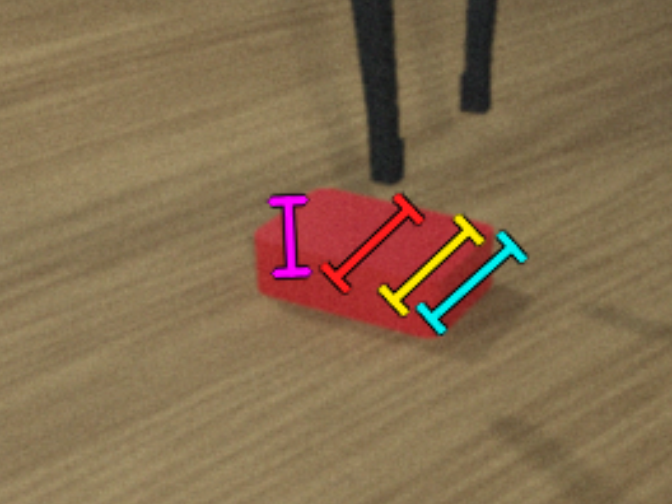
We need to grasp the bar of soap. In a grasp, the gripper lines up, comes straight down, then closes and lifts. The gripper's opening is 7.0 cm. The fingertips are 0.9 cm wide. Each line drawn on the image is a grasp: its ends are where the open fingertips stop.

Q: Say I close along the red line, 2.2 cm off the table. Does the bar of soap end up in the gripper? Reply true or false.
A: true
